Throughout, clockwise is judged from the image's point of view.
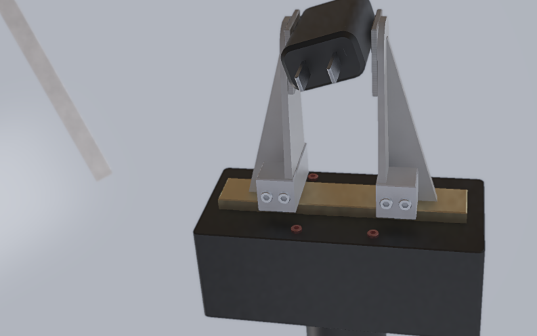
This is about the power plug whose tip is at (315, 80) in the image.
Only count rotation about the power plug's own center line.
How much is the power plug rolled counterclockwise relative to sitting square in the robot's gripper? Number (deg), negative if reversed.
17

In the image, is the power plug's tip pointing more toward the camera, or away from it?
Toward
